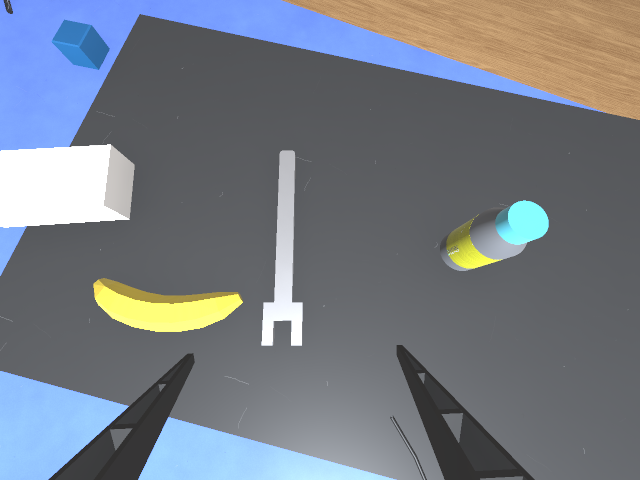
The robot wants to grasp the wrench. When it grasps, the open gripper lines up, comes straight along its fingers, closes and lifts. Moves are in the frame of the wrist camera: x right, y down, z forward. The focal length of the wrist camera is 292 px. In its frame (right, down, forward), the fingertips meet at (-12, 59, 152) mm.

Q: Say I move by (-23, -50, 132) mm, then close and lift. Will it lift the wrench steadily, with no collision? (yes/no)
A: yes
